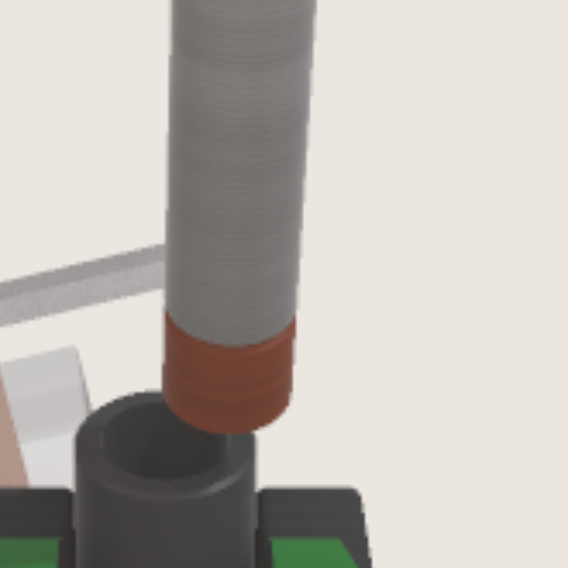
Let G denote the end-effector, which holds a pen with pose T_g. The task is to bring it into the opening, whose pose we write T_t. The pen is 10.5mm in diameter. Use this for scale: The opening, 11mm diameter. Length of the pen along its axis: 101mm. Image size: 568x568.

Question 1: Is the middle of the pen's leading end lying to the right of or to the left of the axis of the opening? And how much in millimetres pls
5.0 mm right
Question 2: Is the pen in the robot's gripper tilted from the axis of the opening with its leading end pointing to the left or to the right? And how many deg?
1° left
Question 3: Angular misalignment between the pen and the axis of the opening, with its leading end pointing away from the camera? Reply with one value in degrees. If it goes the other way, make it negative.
10
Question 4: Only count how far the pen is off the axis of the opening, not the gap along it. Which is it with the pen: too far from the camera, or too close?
Too close to the camera, 2.2 mm.
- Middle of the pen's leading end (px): [226, 396]
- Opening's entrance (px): [165, 439]
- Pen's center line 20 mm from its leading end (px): [235, 198]
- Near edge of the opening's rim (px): [164, 479]
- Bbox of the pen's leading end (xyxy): [174, 360, 278, 434]
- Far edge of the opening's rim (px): [166, 401]
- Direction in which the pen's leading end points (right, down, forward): [-0.02, 0.88, 0.47]
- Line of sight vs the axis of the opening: 55°
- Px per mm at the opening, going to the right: 12.0
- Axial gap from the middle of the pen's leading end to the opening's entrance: 5.7 mm
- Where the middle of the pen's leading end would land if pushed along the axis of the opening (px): [225, 456]
